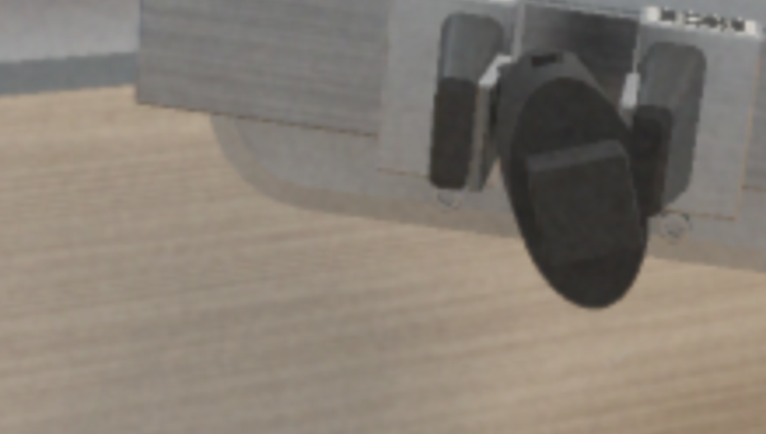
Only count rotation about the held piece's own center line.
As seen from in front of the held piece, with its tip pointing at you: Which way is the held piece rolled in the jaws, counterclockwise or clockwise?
counterclockwise
